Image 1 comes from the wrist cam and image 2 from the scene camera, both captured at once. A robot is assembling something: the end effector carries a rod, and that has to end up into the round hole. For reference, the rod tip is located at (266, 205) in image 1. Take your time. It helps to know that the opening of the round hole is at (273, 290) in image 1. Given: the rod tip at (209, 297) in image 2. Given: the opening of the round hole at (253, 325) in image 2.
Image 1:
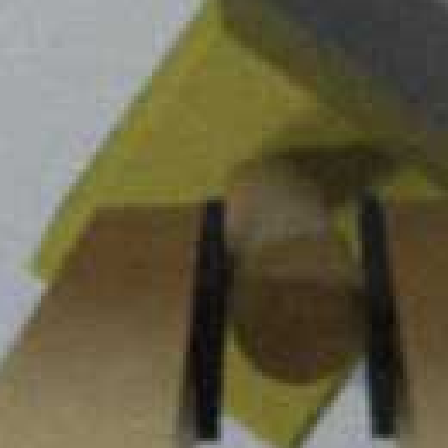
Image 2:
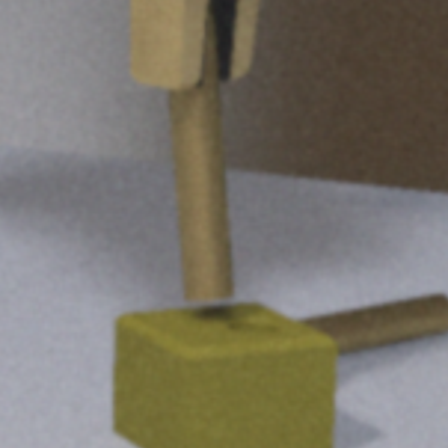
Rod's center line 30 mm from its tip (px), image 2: (195, 115)
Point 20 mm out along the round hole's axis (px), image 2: (257, 206)
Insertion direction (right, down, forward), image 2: [-0.05, 0.94, 0.35]

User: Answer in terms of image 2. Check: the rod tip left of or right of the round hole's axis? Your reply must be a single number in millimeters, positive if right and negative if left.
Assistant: -7.4

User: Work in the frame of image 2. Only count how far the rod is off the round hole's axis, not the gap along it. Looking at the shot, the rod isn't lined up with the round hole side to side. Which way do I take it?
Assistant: Right

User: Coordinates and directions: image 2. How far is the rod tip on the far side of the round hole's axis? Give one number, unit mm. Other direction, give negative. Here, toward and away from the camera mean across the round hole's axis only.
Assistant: +3.1

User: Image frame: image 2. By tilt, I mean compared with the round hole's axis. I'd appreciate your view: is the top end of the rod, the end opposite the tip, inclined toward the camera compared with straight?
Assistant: No
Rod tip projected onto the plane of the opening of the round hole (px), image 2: (209, 319)
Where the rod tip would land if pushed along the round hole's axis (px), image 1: (267, 194)
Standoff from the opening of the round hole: 3.7 mm
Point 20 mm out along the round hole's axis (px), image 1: (270, 373)

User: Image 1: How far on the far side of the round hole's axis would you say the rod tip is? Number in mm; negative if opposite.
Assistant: -8.0

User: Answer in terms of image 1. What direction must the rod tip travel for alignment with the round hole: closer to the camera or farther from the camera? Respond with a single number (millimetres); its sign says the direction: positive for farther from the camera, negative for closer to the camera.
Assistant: +8.0

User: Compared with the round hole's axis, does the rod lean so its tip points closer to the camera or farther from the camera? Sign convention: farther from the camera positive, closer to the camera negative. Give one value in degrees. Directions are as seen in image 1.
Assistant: +8
